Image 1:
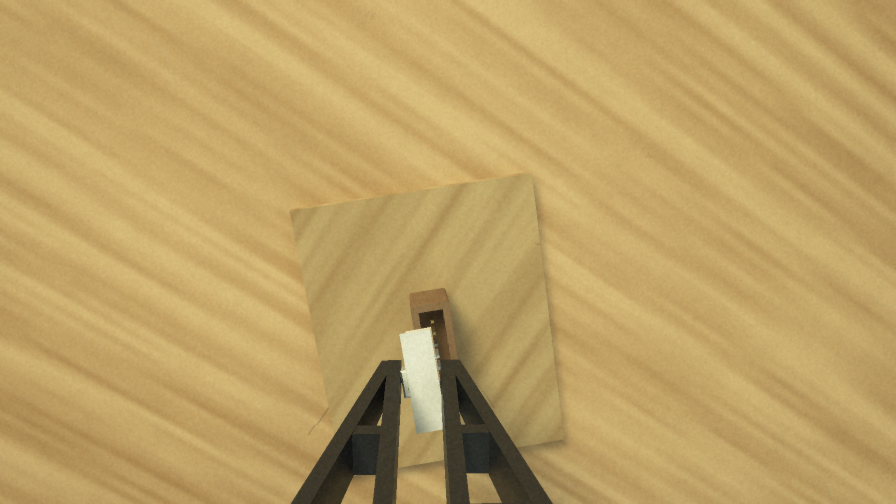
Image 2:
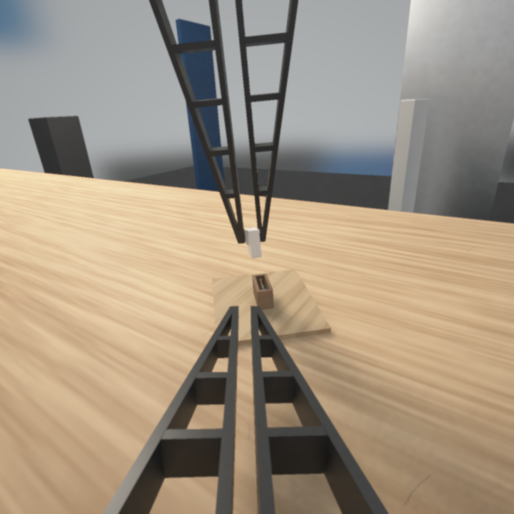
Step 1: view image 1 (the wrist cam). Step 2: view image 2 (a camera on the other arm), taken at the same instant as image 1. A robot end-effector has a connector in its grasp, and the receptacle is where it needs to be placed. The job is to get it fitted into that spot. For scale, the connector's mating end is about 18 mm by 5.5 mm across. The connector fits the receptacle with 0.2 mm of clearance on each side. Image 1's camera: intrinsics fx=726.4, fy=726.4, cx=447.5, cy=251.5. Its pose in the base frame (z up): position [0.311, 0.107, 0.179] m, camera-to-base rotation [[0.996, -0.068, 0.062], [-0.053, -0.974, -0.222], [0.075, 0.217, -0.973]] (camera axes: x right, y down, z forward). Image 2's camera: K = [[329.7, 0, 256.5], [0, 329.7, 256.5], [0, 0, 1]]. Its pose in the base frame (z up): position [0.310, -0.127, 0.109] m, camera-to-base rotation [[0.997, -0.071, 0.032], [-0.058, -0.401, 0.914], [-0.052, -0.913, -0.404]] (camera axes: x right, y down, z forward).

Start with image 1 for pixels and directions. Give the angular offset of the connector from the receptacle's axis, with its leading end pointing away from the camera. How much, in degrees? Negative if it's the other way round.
14.3
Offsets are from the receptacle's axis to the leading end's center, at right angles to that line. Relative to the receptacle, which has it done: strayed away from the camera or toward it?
toward
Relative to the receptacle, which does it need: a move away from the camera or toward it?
away
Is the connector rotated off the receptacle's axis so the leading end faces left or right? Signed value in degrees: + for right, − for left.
2.2
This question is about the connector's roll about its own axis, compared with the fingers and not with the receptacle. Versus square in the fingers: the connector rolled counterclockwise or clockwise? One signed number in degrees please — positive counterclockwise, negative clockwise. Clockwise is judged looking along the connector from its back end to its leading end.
9.7
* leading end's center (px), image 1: (425, 370)
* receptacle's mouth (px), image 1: (436, 347)
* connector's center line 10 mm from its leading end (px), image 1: (424, 377)
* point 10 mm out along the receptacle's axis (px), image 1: (439, 362)
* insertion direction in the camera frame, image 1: [-0.07, -0.22, 0.97]
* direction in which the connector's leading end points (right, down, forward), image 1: [0.00, 0.02, 1.00]
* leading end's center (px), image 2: (254, 255)
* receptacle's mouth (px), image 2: (262, 282)
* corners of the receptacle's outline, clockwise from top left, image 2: (255, 275), (264, 274), (269, 289), (259, 290)
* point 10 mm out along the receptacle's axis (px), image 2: (261, 267)
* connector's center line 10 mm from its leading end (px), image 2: (252, 238)
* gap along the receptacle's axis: 17.0 mm
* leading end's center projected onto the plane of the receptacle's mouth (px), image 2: (256, 281)
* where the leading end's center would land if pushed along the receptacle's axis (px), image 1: (422, 343)
